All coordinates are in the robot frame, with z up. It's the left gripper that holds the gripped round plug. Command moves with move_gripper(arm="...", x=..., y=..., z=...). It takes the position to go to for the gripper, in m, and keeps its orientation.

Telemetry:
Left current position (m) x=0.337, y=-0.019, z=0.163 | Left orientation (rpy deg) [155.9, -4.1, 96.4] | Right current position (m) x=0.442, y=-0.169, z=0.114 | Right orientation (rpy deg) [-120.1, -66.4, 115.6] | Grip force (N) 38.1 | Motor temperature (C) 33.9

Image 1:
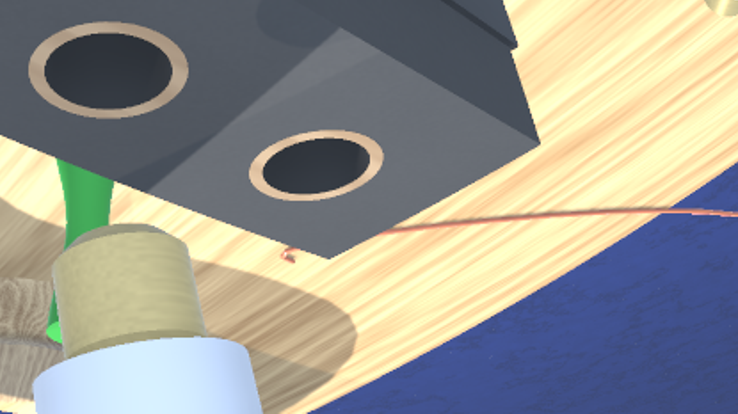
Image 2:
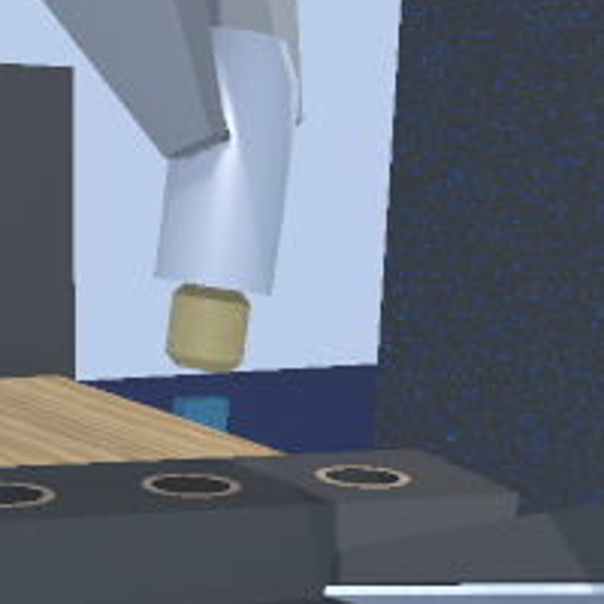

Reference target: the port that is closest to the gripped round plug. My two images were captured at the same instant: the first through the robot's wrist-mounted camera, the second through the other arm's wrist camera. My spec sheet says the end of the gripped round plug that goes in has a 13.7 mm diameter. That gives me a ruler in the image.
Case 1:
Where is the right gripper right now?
x=0.442, y=-0.169, z=0.114

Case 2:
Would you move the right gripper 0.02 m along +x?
move_gripper(arm="right", x=0.462, y=-0.169, z=0.114)
